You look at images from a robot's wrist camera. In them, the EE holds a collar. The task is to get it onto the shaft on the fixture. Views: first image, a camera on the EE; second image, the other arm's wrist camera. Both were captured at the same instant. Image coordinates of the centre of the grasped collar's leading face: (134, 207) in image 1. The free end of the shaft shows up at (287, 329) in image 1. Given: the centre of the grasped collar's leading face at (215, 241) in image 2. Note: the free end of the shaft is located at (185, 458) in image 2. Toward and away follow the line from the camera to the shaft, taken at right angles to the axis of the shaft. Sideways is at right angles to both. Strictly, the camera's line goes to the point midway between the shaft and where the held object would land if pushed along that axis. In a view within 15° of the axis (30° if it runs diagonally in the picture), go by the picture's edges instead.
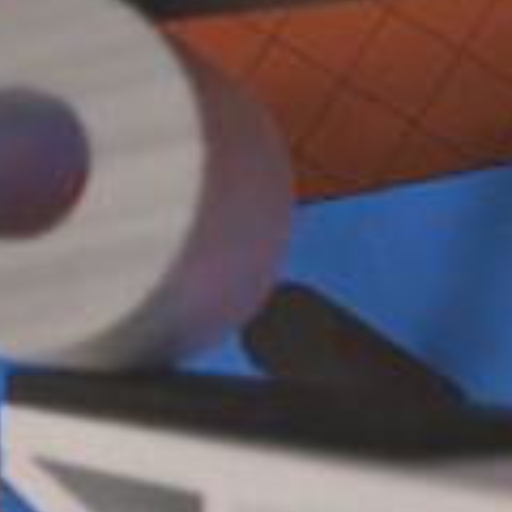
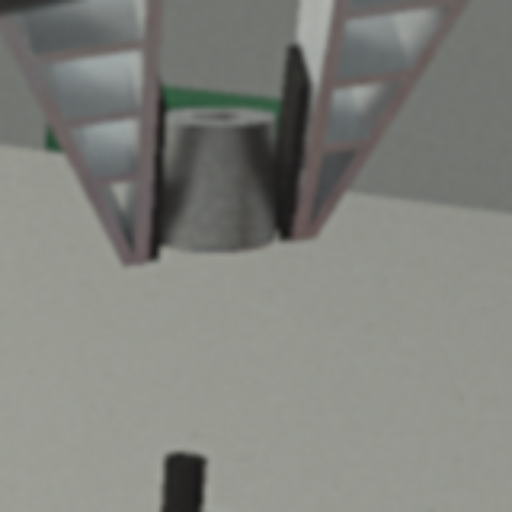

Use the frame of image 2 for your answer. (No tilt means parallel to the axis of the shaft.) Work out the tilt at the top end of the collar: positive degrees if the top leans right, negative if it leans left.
-4°
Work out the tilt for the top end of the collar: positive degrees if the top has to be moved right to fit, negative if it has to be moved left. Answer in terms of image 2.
+4°
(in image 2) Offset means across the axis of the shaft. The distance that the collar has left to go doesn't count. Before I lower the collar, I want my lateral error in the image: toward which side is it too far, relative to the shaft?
The right.
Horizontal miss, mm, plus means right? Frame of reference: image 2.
2 mm
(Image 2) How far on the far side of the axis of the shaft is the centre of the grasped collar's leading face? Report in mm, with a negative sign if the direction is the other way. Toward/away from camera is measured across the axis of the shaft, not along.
+1
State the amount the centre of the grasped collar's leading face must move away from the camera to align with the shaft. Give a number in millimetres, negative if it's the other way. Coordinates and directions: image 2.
-1
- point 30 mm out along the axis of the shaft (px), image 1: (159, 256)
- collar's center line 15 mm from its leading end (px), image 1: (42, 172)
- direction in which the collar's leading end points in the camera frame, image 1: [0.18, 0.12, 0.98]
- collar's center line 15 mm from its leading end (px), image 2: (215, 141)
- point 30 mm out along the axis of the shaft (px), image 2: (200, 265)
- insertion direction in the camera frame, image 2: [-0.05, 0.98, 0.22]
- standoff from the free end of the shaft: 34 mm
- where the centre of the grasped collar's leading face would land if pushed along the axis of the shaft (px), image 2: (198, 457)
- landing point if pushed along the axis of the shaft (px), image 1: (282, 298)
